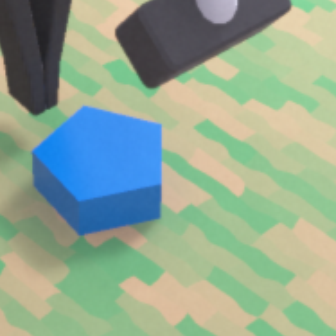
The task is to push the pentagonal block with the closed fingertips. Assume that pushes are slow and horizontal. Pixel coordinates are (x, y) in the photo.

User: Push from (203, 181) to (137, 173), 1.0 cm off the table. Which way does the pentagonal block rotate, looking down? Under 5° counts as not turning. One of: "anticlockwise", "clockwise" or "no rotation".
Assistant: no rotation
